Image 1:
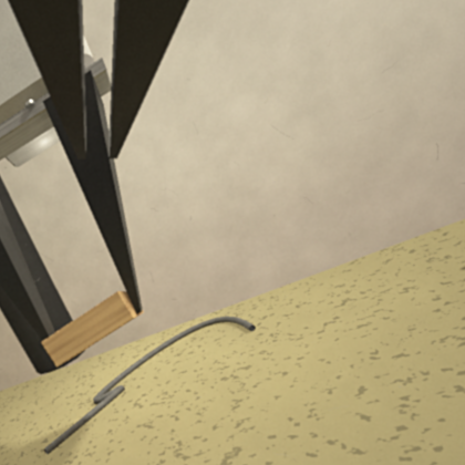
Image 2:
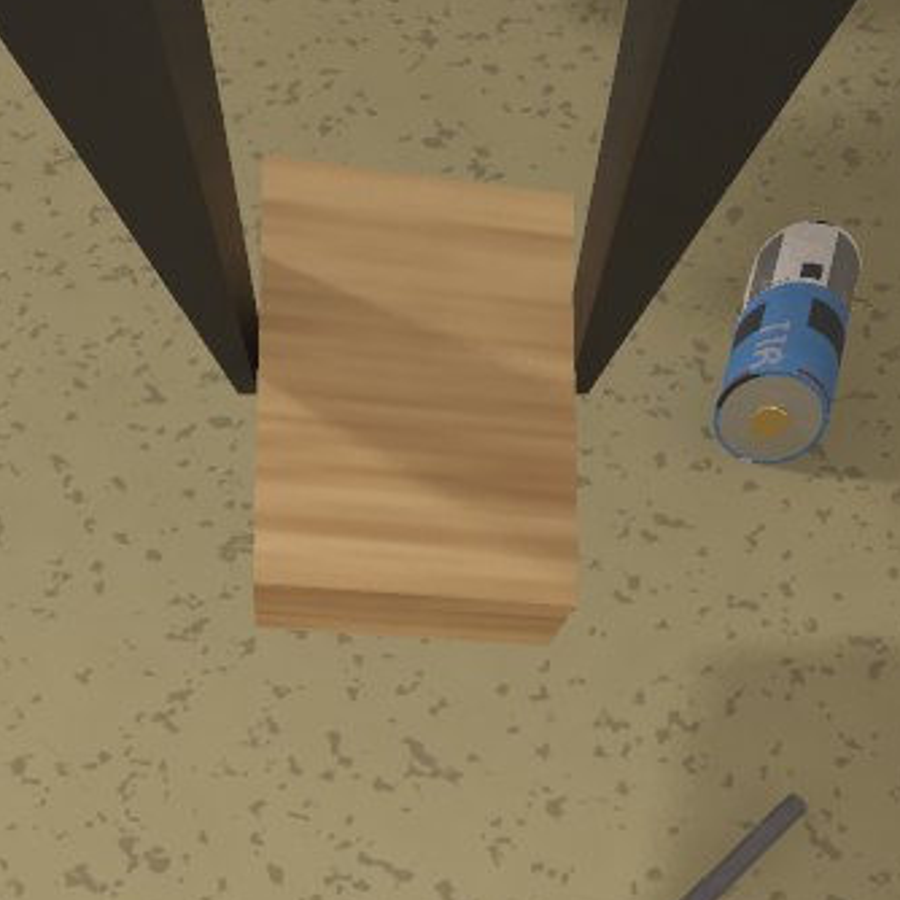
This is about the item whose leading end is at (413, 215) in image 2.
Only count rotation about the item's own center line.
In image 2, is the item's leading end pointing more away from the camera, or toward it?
Away
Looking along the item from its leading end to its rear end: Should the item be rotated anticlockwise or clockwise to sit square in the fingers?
Clockwise
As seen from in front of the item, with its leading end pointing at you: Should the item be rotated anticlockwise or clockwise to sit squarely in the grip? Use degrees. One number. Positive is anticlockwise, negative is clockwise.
-8
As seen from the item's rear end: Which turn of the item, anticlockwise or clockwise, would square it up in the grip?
Anticlockwise
